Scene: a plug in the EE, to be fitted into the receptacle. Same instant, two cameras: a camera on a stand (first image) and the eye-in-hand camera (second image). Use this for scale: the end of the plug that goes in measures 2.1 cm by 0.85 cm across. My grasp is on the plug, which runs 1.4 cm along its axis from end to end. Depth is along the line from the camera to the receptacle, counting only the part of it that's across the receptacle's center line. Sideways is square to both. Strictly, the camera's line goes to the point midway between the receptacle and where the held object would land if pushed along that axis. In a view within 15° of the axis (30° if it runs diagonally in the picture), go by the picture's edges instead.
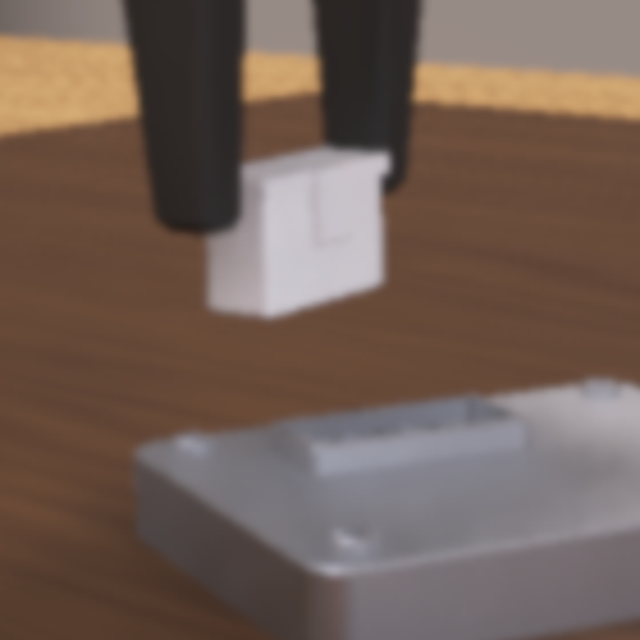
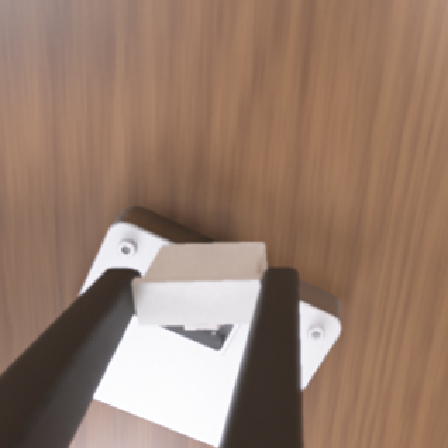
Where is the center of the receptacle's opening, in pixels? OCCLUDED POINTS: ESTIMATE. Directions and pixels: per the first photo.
[399, 419]
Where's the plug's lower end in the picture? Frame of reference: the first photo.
[297, 297]
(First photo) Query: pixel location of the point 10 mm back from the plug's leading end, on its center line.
[294, 205]
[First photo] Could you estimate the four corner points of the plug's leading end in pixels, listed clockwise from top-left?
[205, 310], [322, 277], [385, 284], [270, 318]
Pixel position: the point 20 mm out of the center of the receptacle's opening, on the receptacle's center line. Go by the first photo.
[395, 222]
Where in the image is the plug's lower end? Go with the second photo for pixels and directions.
[214, 261]
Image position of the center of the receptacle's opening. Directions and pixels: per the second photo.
[184, 319]
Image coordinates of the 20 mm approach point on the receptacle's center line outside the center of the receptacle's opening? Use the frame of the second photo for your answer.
[158, 383]
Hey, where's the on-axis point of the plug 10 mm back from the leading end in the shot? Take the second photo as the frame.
[203, 289]
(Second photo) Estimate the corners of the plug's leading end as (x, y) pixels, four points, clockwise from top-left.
[160, 243], [265, 241], [268, 278], [165, 280]
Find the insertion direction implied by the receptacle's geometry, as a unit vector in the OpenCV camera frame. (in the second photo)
[0.00, -0.34, 0.94]
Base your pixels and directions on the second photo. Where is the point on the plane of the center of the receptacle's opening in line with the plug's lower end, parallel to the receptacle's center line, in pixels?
[223, 240]
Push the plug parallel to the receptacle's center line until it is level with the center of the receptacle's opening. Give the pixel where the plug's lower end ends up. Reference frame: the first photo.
[299, 375]
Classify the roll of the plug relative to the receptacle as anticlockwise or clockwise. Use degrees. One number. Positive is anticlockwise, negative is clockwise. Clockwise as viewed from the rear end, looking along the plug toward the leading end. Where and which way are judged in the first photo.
30
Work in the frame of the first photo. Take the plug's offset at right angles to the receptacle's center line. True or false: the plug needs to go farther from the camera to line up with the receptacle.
False
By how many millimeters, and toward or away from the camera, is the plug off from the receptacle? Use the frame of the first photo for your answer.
21 mm away from the camera.
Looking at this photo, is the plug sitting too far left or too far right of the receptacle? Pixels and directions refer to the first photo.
It's sitting too far left.
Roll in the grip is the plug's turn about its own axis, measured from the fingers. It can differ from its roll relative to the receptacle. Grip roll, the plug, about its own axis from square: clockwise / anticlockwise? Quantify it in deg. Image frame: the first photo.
Anticlockwise, 2 degrees
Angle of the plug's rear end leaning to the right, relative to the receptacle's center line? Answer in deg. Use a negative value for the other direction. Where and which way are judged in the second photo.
0
